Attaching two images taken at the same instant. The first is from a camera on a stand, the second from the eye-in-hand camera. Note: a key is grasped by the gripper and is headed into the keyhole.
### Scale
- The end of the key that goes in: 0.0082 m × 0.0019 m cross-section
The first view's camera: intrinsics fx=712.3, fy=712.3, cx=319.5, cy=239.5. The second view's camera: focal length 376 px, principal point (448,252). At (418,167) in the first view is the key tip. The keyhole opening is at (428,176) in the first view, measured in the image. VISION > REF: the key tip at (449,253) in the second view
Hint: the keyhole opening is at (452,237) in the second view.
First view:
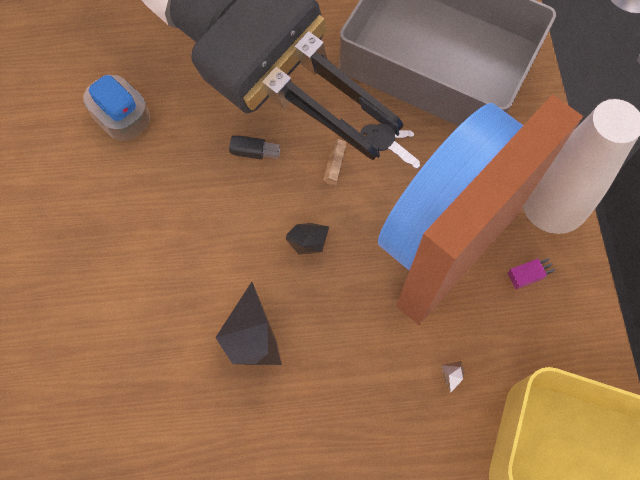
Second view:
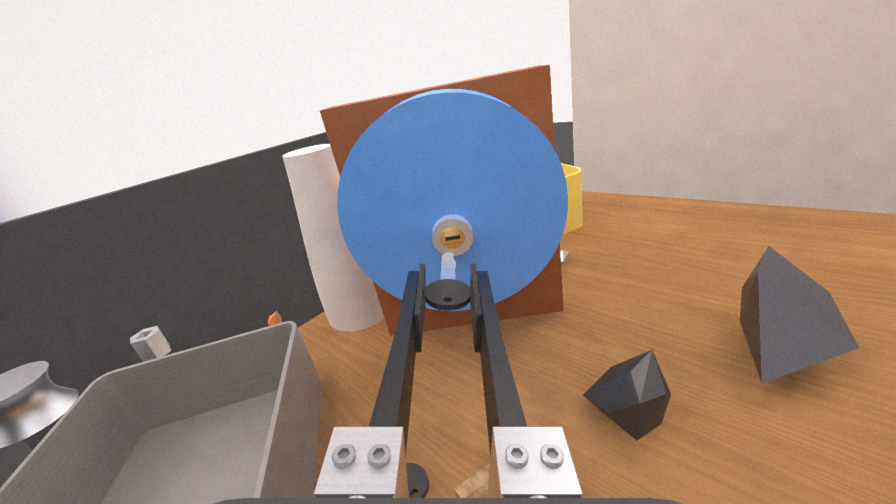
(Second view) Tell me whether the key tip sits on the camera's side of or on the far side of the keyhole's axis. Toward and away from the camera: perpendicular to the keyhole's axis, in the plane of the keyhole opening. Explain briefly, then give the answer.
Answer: The second view: leading end at (449,253), keyhole at (452,237)
The first view: leading end at (418,167), keyhole at (428,176)
Let g be the gap along the axis, d the offset away from the second view's camera, and s the offset to the right in the second view
s ≈ -1.7 mm
In the second view it looks 8.8 mm out along the axis: 0.41 g + 0.91 d + 0.01 s = 8.8
In the first view it looks 10.2 mm out along the axis: 0.98 g - 0.17 d + 0.05 s = 10.2
Solving: g = 11.3 mm, d = 4.6 mm
So: far side
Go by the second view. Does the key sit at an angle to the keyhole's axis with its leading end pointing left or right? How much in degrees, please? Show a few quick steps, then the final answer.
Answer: Leading end at (449,253)
30 mm back along its center line: (448,283)
If it were straight, that would be at (449,281)
The difference has a component of 1.3 px left
At about 2.05 px/mm, that's 1.3 / 2.05 = 0.6 mm
Its back end leans asin(0.6 / 30) = 1° that way, so its leading end points right
So: right, 1°
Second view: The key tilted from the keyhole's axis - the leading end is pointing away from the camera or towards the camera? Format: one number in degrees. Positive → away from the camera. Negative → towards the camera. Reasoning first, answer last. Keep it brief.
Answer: If it were straight, the key would be seen about 27° from end-on
It's seen about 29° from end-on
Its back end leans 29 - 27 = 2° away from the camera, so its leading end points towards the camera
So: -2
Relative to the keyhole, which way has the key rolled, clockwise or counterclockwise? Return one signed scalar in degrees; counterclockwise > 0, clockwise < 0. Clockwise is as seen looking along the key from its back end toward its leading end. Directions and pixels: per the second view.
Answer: -10
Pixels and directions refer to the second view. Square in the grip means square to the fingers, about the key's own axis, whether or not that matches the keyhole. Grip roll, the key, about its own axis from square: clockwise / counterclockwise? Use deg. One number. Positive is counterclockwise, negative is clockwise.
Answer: 0
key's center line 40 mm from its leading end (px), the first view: (380,136)
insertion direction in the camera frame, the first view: [0.74, 0.63, -0.24]
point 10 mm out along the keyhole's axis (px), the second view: (452,245)
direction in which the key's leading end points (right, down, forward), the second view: [0.03, -0.48, 0.88]
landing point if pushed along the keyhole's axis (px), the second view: (449,245)
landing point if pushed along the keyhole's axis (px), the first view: (430,176)
